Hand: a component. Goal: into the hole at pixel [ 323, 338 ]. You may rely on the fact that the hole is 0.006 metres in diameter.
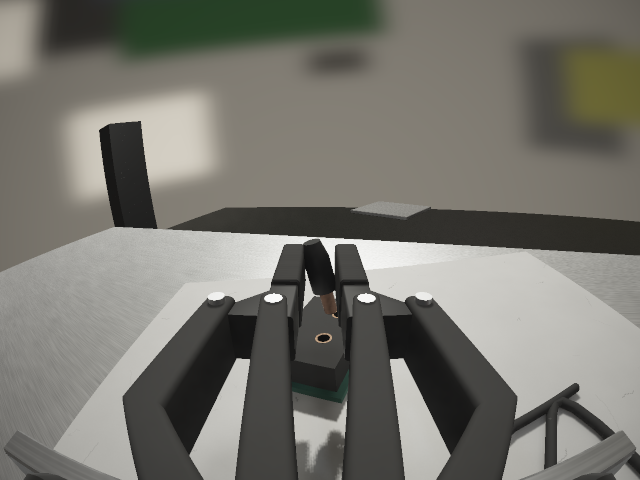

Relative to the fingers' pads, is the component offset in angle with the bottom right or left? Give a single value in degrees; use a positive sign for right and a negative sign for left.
15

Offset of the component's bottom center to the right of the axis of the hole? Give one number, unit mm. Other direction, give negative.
4.6

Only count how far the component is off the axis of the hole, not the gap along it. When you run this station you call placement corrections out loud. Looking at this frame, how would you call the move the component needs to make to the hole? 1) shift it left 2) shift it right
1

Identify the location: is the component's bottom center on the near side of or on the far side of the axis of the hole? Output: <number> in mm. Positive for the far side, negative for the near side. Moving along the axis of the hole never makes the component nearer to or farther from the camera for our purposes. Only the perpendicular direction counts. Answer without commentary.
-11.4

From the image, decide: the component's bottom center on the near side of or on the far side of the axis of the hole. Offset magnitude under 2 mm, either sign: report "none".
near side

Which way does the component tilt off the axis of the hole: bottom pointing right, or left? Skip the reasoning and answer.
right

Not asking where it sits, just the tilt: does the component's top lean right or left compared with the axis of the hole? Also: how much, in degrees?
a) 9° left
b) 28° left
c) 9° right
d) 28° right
a
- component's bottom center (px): [331, 312]
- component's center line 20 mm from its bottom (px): [319, 268]
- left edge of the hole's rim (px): [317, 338]
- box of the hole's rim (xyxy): [317, 334, 329, 341]
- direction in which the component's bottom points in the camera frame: [0.25, 0.93, 0.28]
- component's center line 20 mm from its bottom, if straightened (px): [327, 267]
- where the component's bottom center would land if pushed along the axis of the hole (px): [334, 351]
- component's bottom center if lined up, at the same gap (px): [319, 299]
